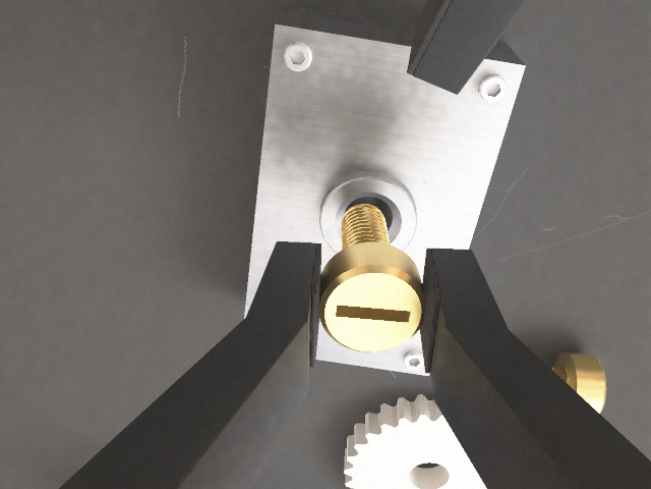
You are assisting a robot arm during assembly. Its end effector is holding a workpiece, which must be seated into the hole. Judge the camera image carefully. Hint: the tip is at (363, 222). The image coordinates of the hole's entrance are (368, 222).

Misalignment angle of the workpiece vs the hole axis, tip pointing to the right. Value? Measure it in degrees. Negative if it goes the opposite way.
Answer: -3
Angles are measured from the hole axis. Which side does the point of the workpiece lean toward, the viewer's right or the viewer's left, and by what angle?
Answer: The viewer's left, 3°
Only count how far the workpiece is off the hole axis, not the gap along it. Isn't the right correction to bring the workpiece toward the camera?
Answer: No
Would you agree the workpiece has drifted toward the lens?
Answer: Yes
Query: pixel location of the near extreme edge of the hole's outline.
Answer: (367, 200)
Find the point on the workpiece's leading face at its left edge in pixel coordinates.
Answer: (341, 223)
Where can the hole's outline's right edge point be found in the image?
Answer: (393, 222)
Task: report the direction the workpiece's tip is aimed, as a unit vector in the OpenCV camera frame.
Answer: [0.00, -0.50, 0.87]
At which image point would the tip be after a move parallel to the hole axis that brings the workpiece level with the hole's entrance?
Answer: (363, 211)
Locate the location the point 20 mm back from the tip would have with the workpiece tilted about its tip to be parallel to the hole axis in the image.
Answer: (363, 271)
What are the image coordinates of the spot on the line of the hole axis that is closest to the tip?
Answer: (368, 233)
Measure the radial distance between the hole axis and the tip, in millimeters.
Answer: 3.1 mm
